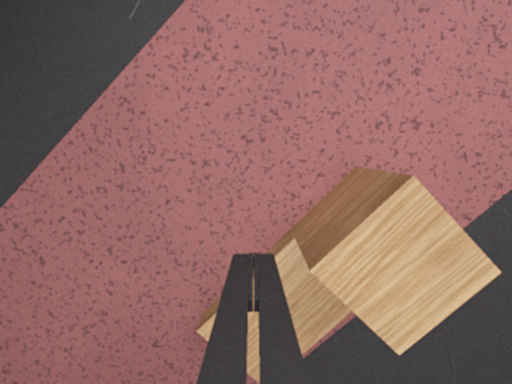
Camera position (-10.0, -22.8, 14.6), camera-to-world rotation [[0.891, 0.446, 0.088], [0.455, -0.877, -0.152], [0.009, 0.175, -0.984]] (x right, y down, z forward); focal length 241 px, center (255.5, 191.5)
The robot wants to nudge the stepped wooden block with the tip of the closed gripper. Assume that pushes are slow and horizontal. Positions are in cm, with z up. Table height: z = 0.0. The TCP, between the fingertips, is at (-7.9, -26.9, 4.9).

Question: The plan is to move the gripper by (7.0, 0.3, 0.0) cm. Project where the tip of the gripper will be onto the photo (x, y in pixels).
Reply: (393, 318)

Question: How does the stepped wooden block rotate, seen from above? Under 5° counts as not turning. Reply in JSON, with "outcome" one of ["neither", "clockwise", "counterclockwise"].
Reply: {"outcome": "neither"}
